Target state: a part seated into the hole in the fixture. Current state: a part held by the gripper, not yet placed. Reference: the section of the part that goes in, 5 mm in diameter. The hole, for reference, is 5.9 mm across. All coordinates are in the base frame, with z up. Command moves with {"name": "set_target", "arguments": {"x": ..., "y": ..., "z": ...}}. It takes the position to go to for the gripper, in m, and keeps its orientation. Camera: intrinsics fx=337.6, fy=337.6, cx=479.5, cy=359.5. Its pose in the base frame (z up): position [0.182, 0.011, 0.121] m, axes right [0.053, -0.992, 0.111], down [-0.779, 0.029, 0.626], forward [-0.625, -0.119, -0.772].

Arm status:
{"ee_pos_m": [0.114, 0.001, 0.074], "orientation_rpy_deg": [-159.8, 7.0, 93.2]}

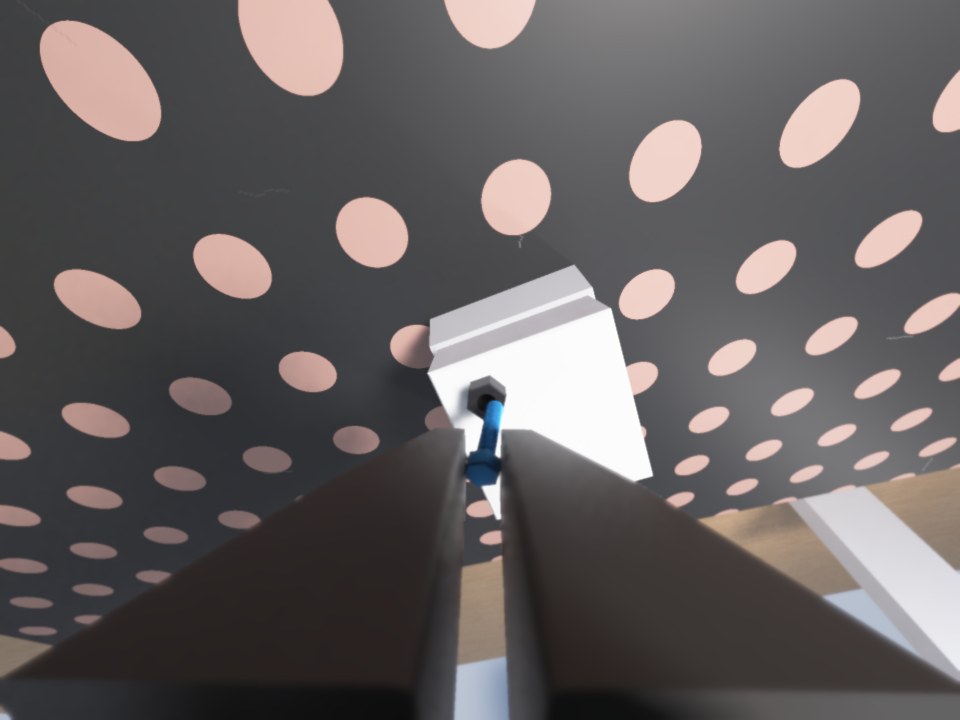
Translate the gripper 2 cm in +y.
{"name": "set_target", "arguments": {"x": 0.114, "y": 0.021, "z": 0.074}}
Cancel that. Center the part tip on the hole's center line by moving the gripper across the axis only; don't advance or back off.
{"name": "set_target", "arguments": {"x": 0.114, "y": 0.003, "z": 0.074}}
